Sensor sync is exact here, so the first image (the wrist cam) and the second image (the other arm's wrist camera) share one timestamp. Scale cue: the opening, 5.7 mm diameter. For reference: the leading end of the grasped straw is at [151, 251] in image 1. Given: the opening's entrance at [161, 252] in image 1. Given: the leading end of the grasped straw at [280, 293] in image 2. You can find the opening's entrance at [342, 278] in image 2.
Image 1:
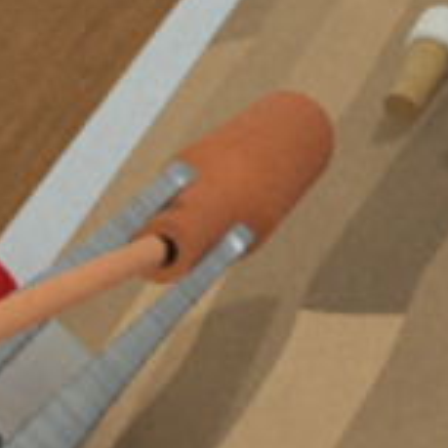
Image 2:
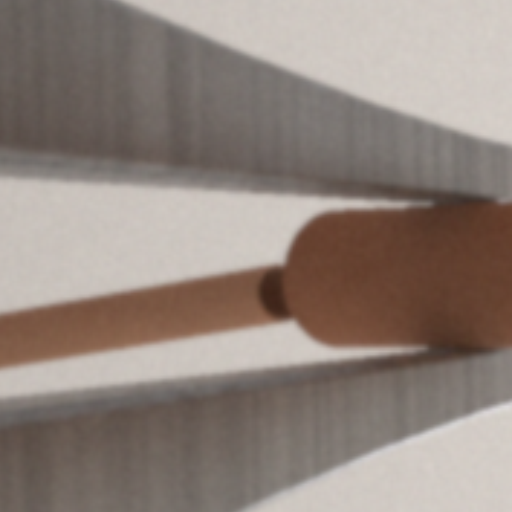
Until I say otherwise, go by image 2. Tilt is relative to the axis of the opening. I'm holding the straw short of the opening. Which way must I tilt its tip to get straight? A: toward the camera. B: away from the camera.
A
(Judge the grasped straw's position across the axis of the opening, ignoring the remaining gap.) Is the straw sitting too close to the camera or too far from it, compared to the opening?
Too far
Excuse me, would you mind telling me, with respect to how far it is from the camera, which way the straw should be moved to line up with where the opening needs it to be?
Nearer the camera
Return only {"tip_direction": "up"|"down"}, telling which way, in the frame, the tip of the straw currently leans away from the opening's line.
{"tip_direction": "up"}
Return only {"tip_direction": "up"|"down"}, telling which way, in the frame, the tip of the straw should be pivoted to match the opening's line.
{"tip_direction": "down"}
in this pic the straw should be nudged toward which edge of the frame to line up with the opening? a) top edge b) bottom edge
a
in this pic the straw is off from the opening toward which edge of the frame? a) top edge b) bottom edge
b
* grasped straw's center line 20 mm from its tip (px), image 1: [99, 275]
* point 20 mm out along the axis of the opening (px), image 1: [128, 281]
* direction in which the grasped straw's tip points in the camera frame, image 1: [0.47, -0.34, 0.82]
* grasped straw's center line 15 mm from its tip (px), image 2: [136, 318]
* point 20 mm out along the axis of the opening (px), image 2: [155, 283]
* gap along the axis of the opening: 8.7 mm
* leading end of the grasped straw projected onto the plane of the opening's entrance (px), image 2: [363, 291]
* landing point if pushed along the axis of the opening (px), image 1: [165, 239]
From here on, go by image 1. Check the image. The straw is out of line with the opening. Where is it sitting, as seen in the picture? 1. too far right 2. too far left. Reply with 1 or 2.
1
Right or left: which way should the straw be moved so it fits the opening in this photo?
left
